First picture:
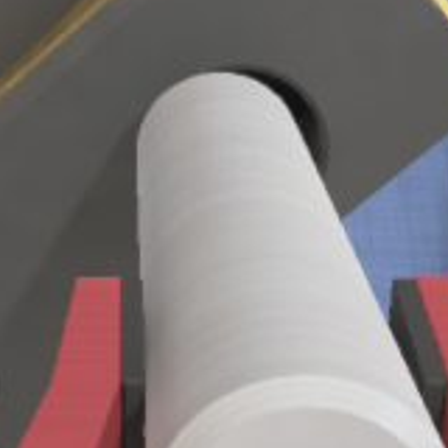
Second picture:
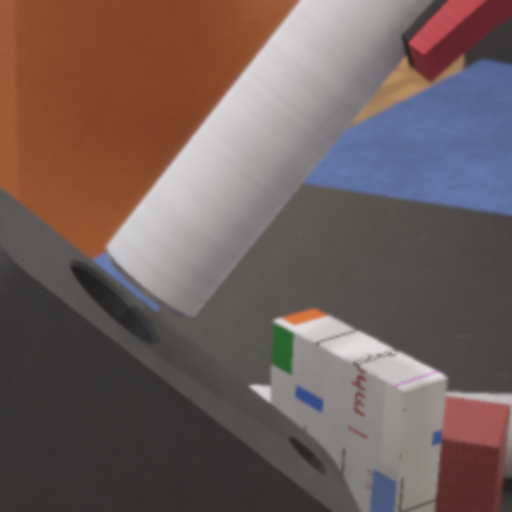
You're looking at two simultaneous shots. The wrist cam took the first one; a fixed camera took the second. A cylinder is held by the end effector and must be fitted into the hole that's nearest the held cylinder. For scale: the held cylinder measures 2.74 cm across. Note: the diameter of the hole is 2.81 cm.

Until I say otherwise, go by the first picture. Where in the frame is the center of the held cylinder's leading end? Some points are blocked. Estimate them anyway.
(217, 148)
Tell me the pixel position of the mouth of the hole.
(241, 149)
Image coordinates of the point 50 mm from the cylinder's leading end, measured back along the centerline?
(241, 251)
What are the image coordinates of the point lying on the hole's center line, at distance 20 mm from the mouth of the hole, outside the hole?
(241, 182)
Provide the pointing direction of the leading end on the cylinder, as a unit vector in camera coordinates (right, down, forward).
[0.03, -0.21, 0.98]
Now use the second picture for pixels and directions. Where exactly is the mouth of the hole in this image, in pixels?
(114, 302)
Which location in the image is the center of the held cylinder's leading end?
(146, 286)
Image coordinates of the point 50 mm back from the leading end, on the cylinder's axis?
(275, 125)
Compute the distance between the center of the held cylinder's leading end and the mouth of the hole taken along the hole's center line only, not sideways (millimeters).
9 mm
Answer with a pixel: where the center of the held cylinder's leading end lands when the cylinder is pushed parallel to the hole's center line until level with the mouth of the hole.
(121, 312)
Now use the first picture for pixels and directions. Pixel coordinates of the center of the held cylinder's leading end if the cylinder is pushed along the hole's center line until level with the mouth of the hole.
(218, 134)
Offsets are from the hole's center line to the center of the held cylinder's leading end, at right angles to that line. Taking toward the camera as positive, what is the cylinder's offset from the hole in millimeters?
2 mm
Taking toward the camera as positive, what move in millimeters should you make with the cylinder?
-2 mm
